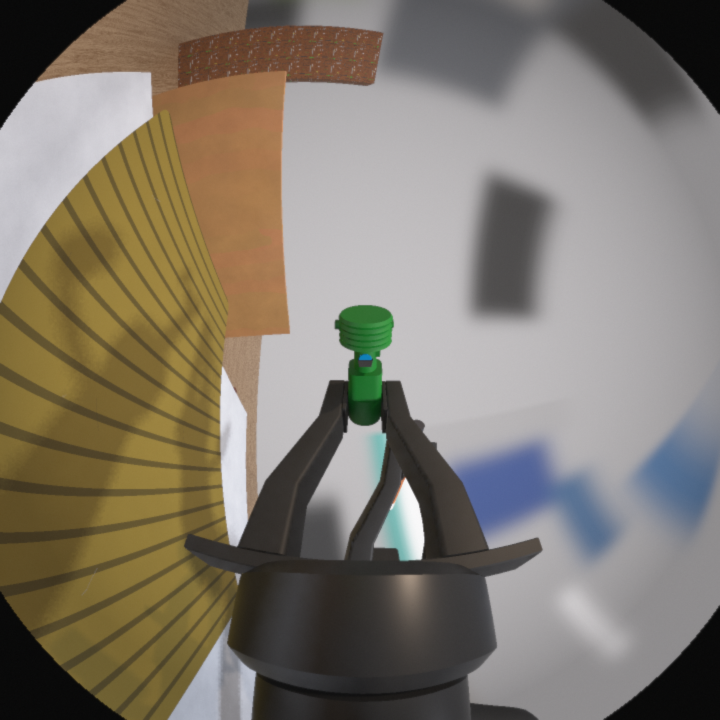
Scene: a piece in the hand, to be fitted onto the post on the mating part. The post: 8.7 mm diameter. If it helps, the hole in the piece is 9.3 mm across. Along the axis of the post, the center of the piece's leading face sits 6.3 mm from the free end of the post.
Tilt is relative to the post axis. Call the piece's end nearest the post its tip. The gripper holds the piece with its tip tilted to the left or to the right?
The tip is tilted to the right.
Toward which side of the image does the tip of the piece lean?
Right
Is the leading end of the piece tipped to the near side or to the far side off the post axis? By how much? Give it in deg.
far side, 4°
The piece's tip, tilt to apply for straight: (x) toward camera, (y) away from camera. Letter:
x
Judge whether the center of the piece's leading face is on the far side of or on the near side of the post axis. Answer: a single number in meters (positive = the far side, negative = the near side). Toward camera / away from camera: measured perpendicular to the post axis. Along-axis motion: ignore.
-0.011
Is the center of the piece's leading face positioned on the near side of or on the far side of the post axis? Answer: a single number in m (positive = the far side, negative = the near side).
-0.011
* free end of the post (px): x=418, y=424
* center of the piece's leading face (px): x=364, y=415
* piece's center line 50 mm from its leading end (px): x=365, y=335
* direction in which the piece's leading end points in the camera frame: [-0.01, 0.85, 0.53]
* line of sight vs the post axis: 50°
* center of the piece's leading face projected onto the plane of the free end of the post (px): x=363, y=423
